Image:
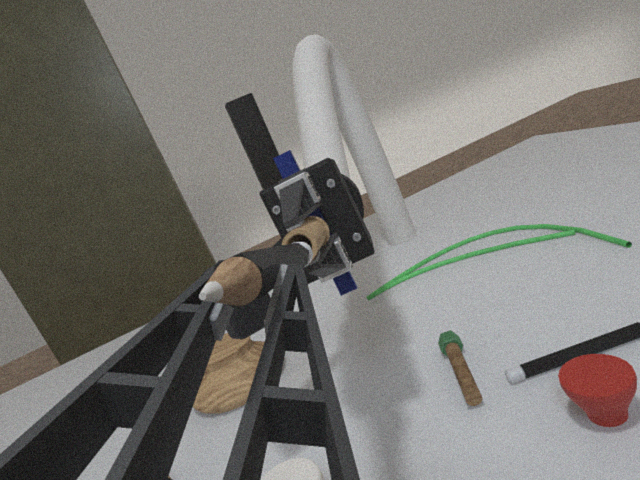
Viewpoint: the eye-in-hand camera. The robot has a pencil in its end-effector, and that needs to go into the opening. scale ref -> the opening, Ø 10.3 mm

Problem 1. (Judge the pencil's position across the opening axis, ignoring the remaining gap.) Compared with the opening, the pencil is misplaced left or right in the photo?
Right

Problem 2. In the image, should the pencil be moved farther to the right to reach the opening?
No

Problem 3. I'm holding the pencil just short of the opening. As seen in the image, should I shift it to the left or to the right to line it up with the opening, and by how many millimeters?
To the left, 2.5 mm

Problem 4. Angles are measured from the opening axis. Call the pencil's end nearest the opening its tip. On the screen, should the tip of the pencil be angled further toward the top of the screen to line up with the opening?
Yes
